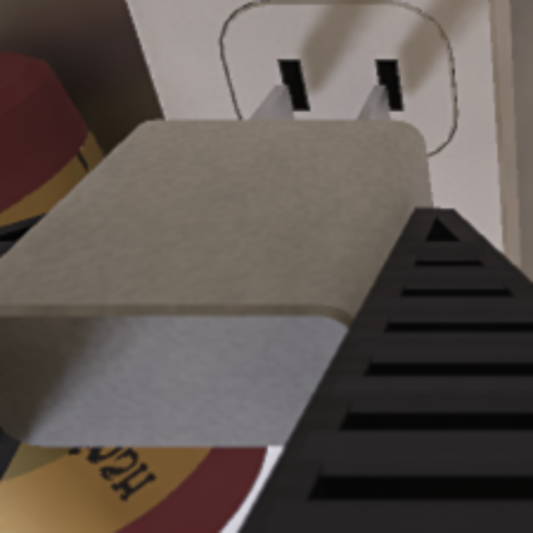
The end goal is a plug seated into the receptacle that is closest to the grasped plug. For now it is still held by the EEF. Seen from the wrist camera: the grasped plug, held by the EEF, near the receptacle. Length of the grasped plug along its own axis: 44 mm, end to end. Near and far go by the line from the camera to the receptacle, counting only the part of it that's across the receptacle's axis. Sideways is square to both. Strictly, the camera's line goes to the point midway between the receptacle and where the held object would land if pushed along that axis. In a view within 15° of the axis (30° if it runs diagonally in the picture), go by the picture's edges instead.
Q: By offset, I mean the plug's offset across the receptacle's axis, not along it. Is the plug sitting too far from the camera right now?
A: Yes
